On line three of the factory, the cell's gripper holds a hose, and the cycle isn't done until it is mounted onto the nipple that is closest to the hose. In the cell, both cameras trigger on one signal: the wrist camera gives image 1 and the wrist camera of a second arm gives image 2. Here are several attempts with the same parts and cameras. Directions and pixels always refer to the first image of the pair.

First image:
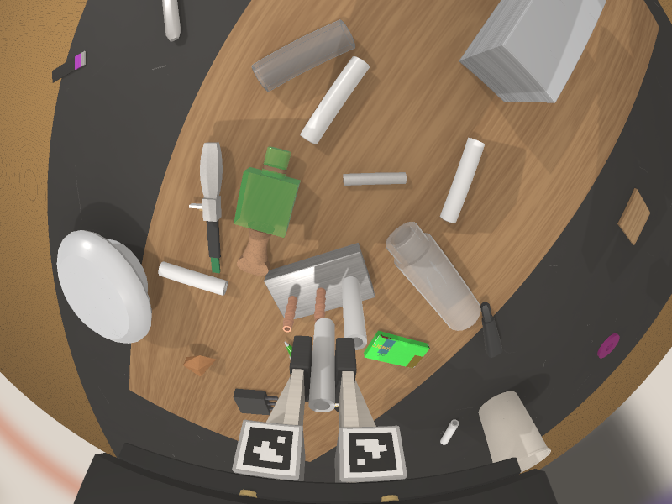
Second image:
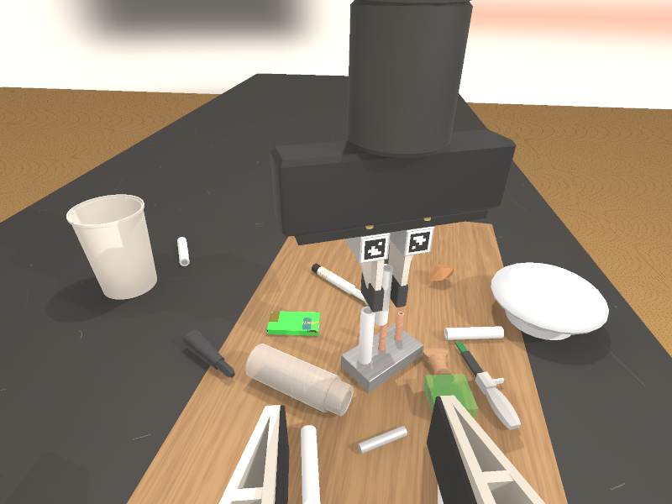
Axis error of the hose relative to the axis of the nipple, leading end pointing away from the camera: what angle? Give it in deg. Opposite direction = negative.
0
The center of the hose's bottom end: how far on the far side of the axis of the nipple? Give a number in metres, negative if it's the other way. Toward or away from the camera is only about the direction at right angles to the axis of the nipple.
0.0003
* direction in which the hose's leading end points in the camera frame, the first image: [-0.01, -0.44, 0.90]

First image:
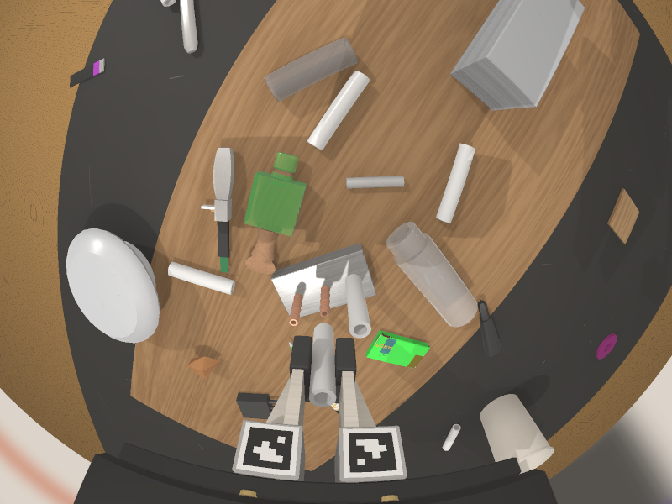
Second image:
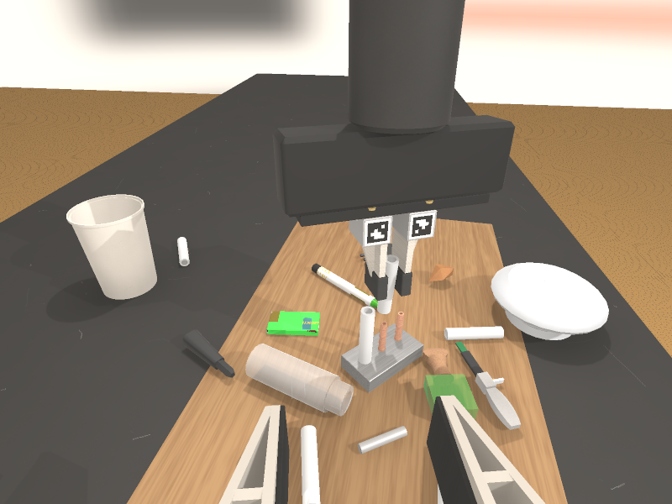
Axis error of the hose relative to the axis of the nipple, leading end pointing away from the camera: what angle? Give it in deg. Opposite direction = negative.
6
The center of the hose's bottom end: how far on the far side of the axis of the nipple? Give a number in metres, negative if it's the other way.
0.0029
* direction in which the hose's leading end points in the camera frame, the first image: [-0.03, -0.28, 0.96]

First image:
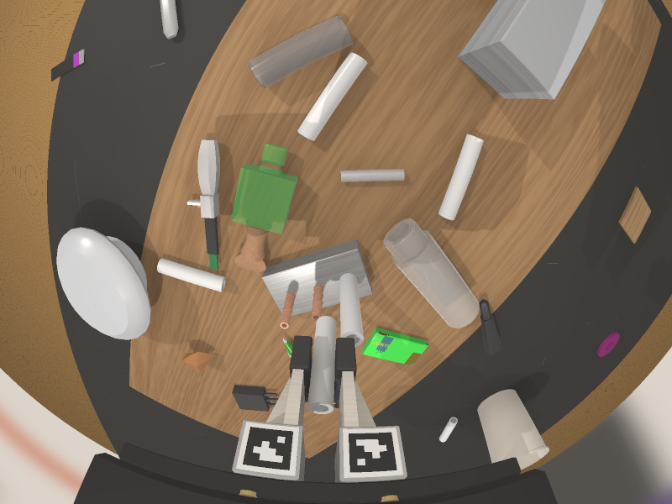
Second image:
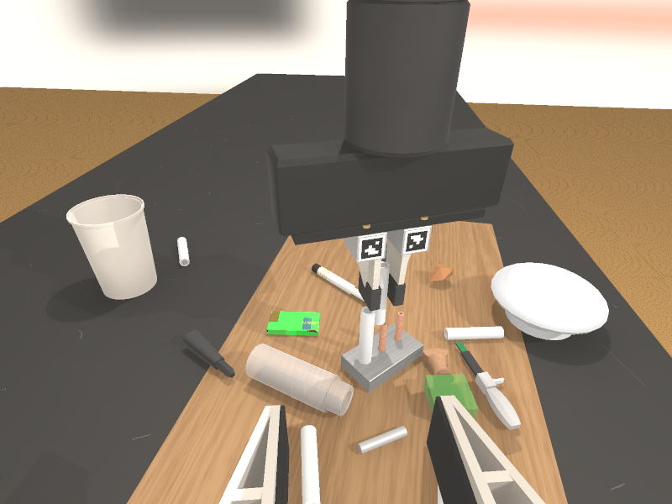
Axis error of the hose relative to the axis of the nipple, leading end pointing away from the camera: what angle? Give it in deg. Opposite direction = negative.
-4
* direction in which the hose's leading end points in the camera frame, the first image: [0.02, -0.51, 0.86]

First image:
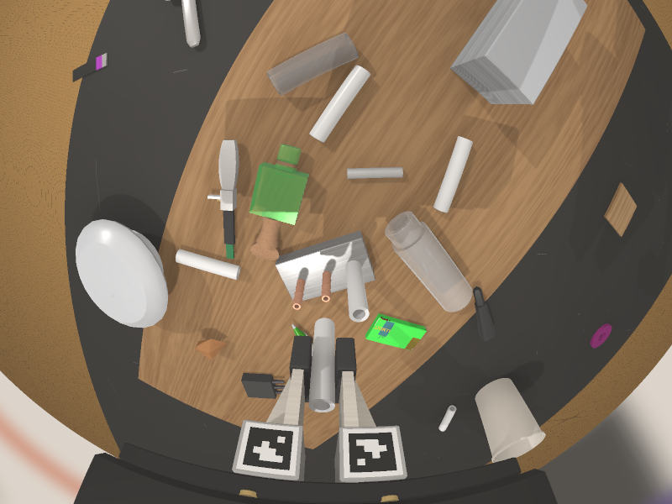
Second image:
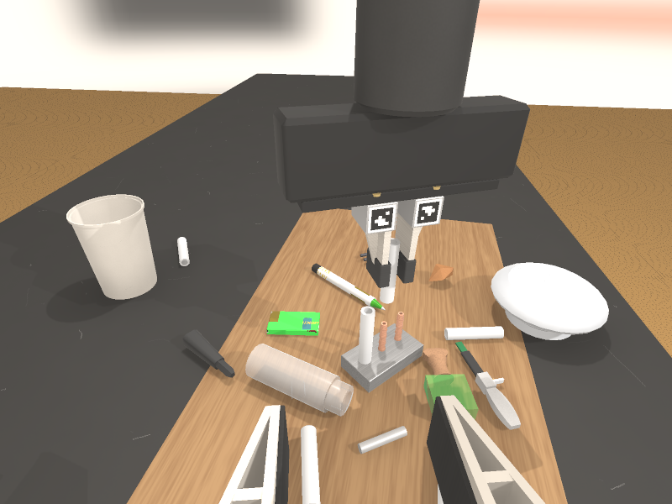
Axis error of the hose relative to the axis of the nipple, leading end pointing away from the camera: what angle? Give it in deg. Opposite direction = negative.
0
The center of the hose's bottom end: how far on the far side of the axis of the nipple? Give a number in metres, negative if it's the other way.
0.0000
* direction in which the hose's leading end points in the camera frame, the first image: [-0.01, -0.44, 0.90]

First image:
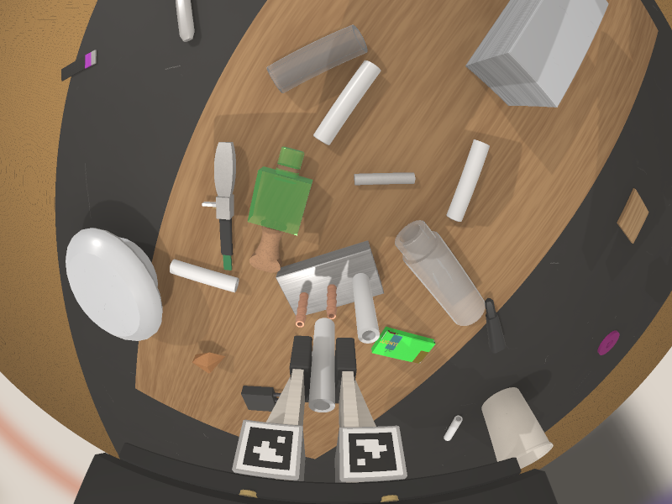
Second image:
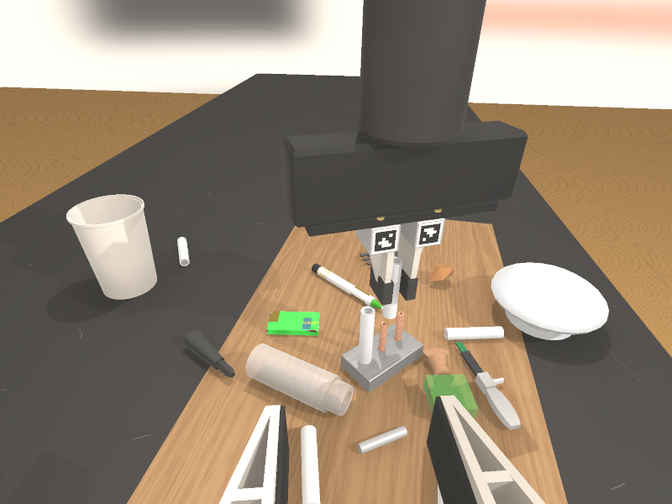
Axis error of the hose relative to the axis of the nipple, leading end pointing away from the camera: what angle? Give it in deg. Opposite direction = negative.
0
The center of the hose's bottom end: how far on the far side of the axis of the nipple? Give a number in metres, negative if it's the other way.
-0.0002
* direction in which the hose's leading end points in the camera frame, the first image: [-0.01, -0.44, 0.90]

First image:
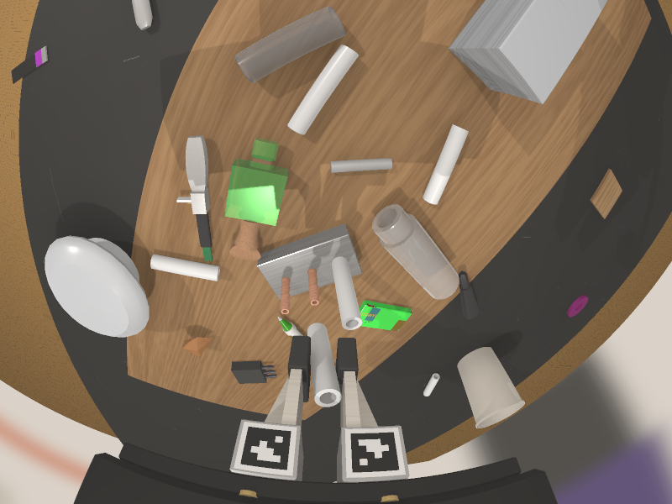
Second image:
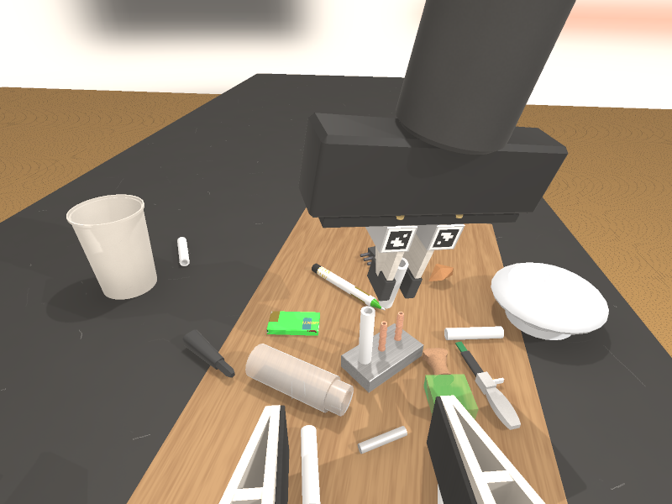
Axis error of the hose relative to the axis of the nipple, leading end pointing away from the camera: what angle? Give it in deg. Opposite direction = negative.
20
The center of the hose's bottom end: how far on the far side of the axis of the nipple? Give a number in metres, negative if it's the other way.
0.0012
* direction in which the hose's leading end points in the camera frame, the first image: [-0.14, -0.28, 0.95]
